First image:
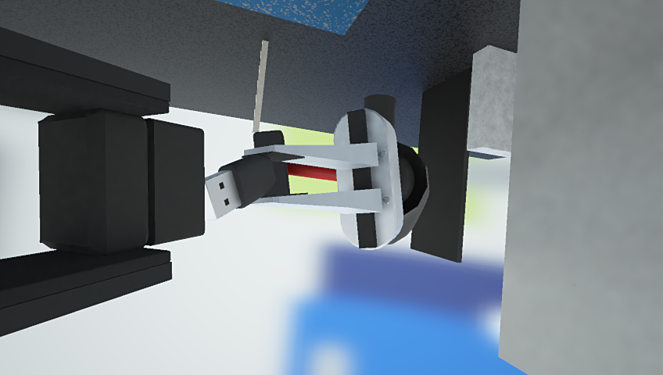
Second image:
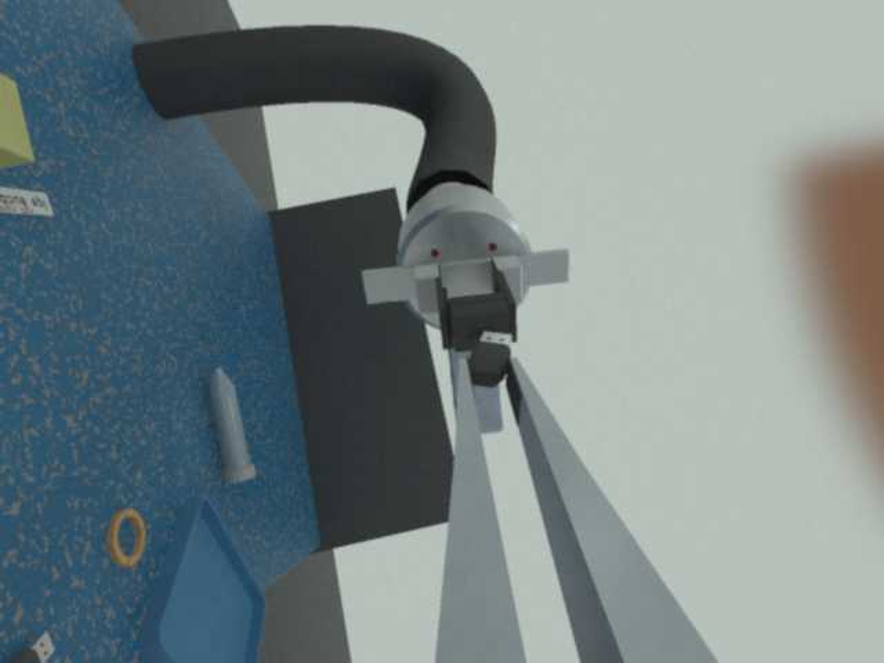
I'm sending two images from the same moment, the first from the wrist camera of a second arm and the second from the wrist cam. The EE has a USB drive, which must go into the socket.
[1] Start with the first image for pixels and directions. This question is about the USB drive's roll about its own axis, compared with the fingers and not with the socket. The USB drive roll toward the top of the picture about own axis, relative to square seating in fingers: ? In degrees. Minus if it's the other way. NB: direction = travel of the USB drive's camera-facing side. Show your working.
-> Across its tip, its midline runs from (198, 181) to (211, 220)
Square in the fingers, that would run from (198, 181) to (211, 220)
So it's rolled about 0°
=> 0
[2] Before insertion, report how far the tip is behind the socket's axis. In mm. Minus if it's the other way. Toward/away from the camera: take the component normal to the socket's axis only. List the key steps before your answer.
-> The first image: tip at (205, 201), socket at (176, 182)
The second image: tip at (497, 337), socket at (481, 332)
Let g be the gap along the axis, d the offset away from the first image's camera, and s the offset downward in the first image
s ≈ 5.3 mm
In the first image it looks 7.3 mm out along the axis: 0.76 g - 0.65 d + 0.03 s = 7.3
In the second image it looks 3.8 mm out along the axis: 0.47 g - 0.86 d + 0.18 s = 3.8
Solving: g = 12.3 mm, d = 3.4 mm
=> +3.4
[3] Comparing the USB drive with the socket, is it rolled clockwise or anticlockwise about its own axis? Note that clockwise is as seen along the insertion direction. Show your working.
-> Across its tip, its midline runs from (198, 181) to (211, 220)
Matched to the socket, that would run from (200, 181) to (210, 220)
So it's rolled about 5° clockwise
=> Clockwise
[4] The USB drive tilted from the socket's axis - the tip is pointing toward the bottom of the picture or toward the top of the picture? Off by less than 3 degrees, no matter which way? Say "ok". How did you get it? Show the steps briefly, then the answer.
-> Tip at (205, 201)
30 mm back along its center line: (262, 172)
If it were straight, that would be at (265, 196)
The difference has a component of 24.2 px toward the top of the picture
At about 2.66 px/mm, that's 24.2 / 2.66 = 9.1 mm
Its rear end leans asin(9.1 / 30) = 18° that way, so its tip points toward the bottom of the picture
=> Down
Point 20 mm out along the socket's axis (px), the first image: (231, 182)
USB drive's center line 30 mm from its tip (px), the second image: (484, 375)
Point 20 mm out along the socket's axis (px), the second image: (487, 354)
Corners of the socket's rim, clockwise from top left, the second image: (467, 329), (495, 326), (495, 335), (468, 338)
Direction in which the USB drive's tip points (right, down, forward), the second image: [0.26, -0.47, 0.84]
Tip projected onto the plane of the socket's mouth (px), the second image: (493, 324)
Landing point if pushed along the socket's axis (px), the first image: (167, 204)
